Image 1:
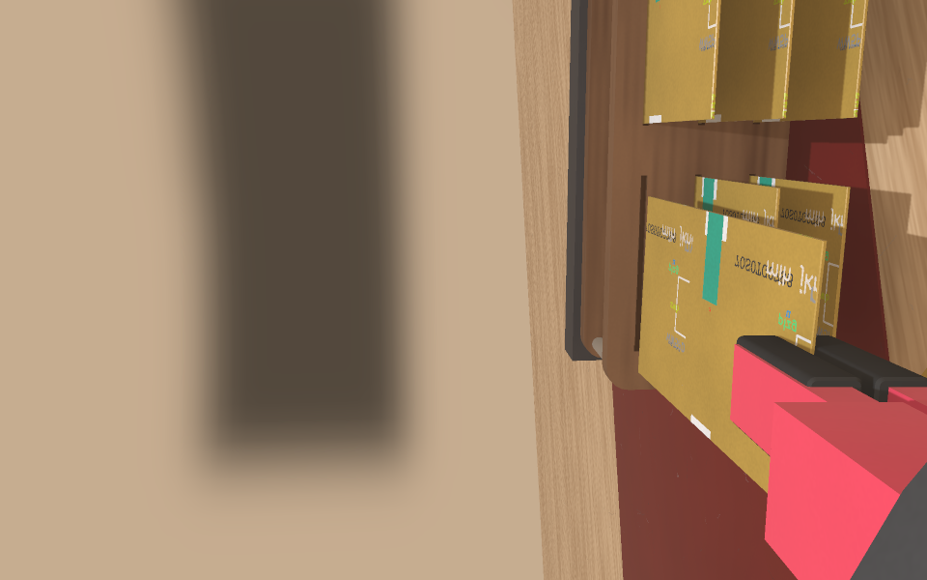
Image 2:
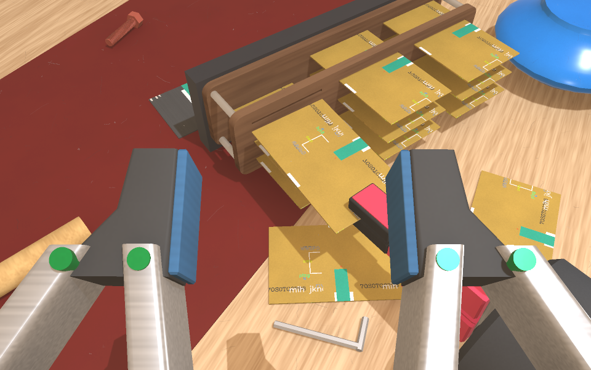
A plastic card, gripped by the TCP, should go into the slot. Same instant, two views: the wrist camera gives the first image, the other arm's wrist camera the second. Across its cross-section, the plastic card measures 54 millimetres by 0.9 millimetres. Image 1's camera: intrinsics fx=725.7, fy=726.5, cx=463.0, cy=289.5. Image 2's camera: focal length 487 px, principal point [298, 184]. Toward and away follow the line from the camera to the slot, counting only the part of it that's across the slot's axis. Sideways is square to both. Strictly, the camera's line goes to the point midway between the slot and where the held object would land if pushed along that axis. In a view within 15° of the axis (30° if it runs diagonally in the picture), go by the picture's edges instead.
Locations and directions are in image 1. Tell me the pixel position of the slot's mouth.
[640, 265]
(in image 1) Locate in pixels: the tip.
[644, 286]
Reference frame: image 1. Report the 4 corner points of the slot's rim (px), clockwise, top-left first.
[640, 176], [647, 176], [640, 350], [633, 350]
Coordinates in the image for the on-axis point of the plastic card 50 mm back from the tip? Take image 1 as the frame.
[720, 331]
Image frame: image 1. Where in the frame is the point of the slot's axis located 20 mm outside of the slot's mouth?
[660, 277]
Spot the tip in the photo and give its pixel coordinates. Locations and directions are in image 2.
[287, 115]
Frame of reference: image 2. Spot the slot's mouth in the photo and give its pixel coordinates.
[287, 106]
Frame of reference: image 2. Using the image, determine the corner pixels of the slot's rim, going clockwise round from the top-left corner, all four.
[252, 122], [321, 89], [321, 91], [252, 125]
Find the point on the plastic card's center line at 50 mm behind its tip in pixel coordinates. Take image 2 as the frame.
[335, 167]
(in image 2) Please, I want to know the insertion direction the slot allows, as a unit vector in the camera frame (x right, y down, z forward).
[-0.58, -0.63, 0.51]
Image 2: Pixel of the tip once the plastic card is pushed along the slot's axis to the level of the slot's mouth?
[281, 108]
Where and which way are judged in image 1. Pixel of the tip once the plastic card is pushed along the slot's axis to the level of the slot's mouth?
[637, 281]
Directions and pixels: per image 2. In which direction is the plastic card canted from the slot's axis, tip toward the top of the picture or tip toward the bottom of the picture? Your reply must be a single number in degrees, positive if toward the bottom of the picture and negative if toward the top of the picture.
-3
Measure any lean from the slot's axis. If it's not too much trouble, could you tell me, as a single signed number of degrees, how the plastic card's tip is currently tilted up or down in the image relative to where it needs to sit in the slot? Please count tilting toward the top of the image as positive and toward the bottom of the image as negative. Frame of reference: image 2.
+3°
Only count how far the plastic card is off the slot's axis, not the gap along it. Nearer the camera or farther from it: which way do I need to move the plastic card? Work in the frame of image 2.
Farther from it.
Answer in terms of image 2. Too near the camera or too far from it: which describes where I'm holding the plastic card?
Too near the camera.
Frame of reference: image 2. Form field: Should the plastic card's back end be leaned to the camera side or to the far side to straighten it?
The back end should be leaned 3° to the camera side.
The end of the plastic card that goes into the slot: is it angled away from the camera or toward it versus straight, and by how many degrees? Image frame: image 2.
Toward the camera, 3°
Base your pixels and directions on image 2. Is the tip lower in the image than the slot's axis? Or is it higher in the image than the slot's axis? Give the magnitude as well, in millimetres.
lower, 3.9 mm
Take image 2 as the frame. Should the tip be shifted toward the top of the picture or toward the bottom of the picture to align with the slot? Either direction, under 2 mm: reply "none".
up
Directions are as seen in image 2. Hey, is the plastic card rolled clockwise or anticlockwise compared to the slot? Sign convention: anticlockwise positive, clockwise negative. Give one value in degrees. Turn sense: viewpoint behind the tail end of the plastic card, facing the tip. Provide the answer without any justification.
-1
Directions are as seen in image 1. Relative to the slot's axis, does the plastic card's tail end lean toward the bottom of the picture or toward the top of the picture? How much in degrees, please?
down, 1 deg
